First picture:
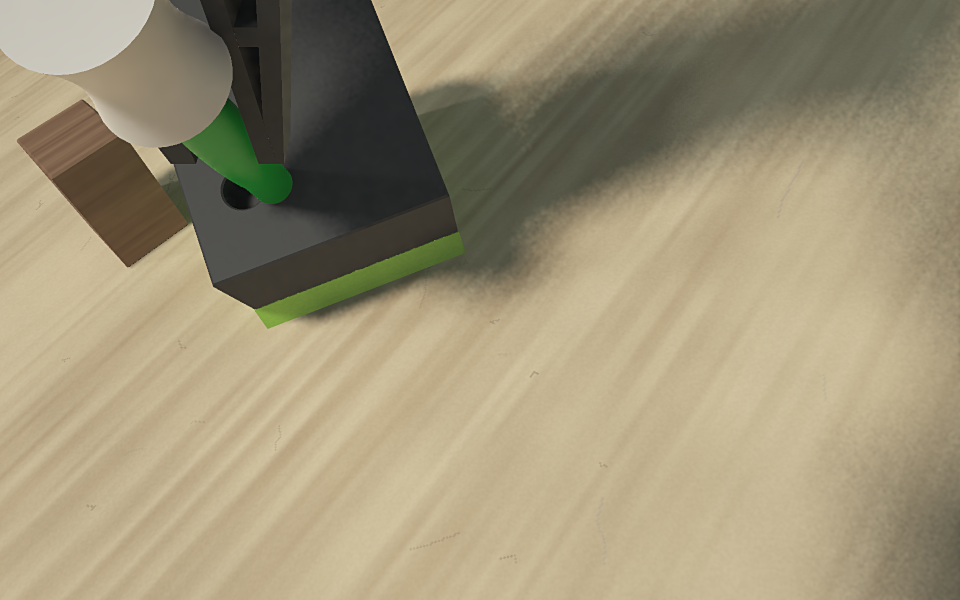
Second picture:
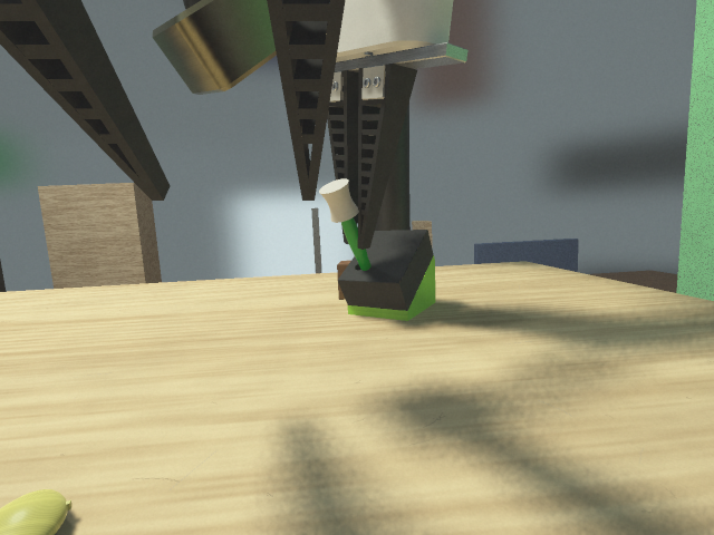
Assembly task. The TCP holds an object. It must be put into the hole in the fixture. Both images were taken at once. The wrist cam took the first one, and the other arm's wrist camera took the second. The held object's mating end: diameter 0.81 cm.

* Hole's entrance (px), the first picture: x=243, y=188
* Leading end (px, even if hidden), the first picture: x=274, y=185
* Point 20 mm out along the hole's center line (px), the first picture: x=203, y=150
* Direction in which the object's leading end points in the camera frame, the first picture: [0.08, 0.18, 0.98]
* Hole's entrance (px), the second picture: x=360, y=266
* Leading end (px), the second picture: x=366, y=267
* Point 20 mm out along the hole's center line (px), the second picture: x=352, y=244
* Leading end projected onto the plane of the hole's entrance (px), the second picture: x=366, y=268
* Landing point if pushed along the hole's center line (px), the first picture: x=274, y=186

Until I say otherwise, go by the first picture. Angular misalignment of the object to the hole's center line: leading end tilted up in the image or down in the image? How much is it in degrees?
Up, 0.3°

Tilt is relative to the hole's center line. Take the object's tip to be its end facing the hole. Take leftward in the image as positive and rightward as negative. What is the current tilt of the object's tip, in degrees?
-2.6°

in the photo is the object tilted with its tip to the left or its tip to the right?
right

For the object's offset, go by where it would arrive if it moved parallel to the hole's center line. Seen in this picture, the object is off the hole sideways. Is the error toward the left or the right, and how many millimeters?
Toward the right, 6.3 mm

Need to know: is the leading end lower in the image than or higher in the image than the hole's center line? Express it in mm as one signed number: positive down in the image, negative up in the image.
-0.4
